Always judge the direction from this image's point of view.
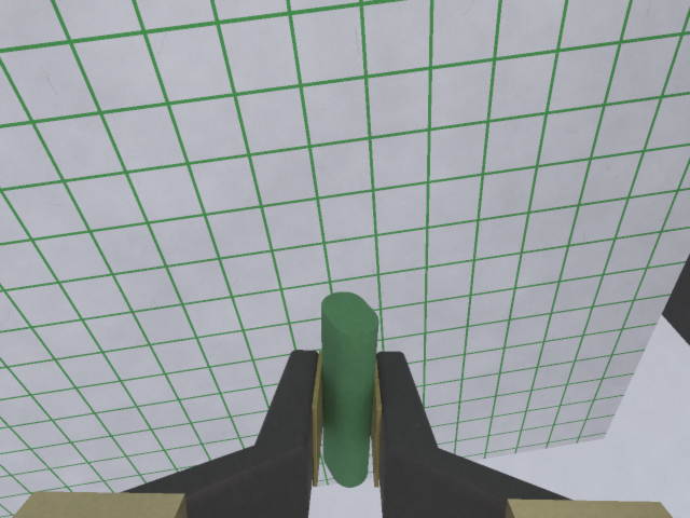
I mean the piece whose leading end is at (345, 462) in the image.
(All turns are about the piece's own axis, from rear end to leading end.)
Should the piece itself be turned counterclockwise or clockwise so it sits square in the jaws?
Clockwise
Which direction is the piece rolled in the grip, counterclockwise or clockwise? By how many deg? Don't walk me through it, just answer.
29.5° counterclockwise
